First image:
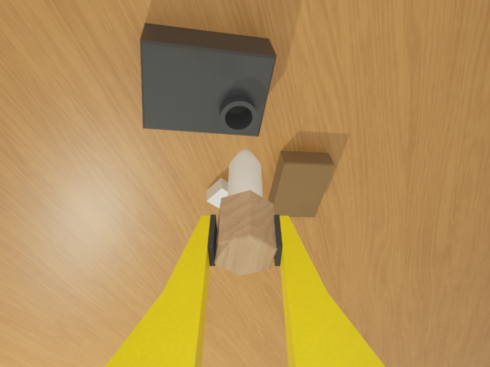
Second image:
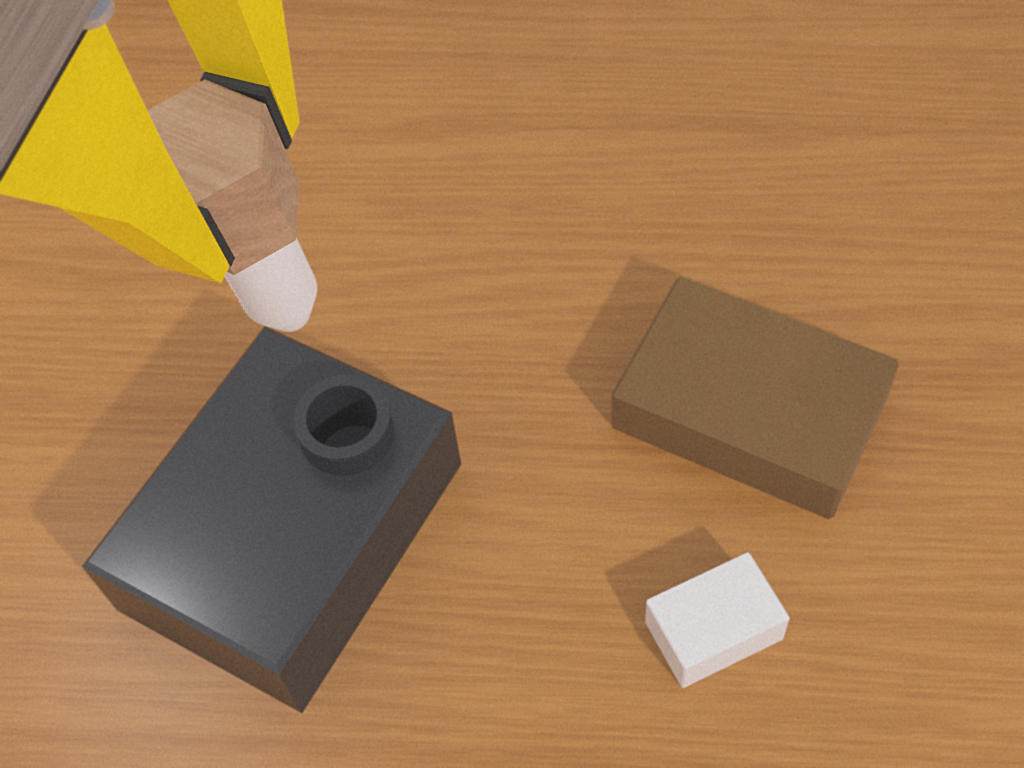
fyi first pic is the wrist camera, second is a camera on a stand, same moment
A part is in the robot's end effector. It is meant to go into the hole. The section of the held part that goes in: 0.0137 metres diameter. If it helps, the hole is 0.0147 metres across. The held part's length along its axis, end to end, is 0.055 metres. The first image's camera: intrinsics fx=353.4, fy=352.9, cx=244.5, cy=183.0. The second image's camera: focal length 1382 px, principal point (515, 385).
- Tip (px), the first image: (245, 156)
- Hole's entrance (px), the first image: (238, 118)
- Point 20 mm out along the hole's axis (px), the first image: (243, 139)
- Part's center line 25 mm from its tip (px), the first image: (245, 195)
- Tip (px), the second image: (290, 314)
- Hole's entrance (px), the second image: (341, 415)
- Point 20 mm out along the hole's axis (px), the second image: (324, 364)
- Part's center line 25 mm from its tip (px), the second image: (253, 243)
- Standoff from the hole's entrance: 37 mm
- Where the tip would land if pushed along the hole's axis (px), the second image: (325, 415)
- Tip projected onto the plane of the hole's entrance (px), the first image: (236, 112)

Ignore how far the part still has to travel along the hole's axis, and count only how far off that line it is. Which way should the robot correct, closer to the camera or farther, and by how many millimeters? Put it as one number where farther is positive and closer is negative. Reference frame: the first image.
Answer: +3 mm

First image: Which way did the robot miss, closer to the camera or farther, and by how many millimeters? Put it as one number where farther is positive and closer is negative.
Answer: -3 mm

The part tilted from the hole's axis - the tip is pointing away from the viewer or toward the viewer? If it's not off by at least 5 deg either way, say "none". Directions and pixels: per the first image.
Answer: none

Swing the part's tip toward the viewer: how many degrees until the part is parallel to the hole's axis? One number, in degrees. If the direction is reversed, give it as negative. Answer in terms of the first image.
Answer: +1.4
